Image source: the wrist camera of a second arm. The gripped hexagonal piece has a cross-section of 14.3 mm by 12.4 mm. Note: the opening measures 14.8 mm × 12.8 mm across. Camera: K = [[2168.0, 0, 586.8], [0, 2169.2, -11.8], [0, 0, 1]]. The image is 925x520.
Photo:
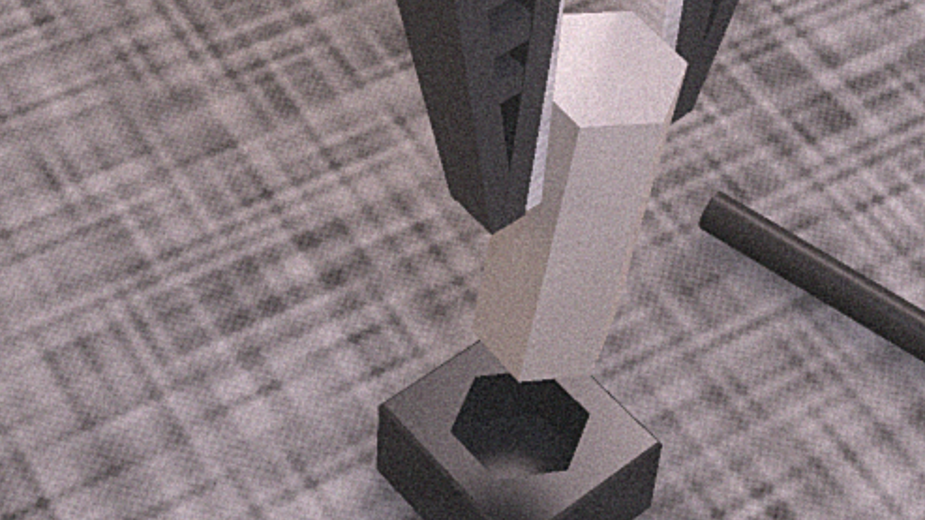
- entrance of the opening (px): (520, 422)
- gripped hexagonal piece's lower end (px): (543, 324)
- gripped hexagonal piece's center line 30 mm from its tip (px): (590, 132)
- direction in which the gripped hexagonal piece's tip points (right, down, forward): [-0.15, 0.67, 0.72]
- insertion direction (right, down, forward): [-0.09, 0.72, 0.69]
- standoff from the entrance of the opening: 17.1 mm
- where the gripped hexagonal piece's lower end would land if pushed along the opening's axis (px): (531, 425)
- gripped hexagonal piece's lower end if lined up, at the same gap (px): (531, 320)
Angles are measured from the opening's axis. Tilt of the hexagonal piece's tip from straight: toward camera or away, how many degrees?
Away, 3°
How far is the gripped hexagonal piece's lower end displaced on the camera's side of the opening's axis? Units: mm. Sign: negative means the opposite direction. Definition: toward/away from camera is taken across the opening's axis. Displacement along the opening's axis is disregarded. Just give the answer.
0.2
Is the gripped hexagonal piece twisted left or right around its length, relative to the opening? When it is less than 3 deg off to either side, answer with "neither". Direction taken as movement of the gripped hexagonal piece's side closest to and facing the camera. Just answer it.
neither
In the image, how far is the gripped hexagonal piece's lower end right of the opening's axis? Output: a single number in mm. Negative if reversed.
1.2
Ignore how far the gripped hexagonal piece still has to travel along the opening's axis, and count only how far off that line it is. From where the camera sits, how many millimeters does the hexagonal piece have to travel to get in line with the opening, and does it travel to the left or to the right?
1.2 mm, to the left
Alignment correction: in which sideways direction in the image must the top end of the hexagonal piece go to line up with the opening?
Left
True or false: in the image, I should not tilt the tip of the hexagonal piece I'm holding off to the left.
True
